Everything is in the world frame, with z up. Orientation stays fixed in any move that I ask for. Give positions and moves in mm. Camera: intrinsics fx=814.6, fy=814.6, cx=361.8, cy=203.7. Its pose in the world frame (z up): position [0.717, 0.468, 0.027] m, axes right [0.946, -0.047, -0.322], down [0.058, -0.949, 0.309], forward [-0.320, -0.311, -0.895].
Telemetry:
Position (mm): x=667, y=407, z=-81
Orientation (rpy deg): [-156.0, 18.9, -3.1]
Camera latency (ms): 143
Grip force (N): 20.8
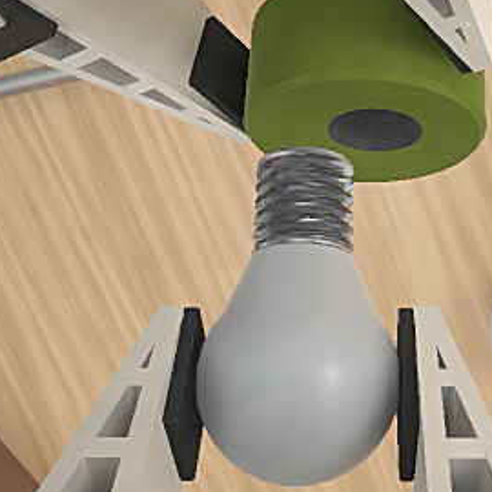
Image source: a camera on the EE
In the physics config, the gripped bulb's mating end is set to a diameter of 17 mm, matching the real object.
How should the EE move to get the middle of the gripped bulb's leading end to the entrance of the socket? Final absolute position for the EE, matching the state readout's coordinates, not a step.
x=673, y=408, z=-101
